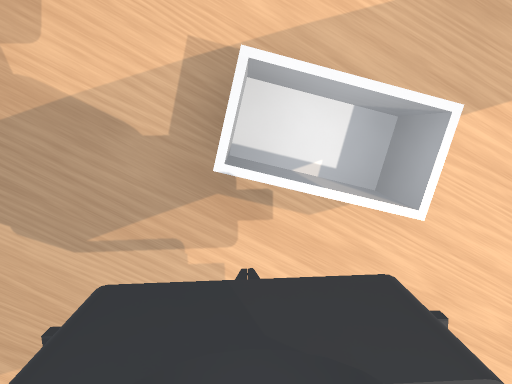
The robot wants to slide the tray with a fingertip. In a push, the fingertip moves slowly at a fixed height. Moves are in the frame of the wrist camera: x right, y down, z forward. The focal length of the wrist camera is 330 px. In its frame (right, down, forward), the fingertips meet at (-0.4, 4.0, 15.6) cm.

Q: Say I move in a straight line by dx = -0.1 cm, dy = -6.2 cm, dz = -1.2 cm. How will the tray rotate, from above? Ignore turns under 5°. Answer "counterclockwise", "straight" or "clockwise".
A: clockwise
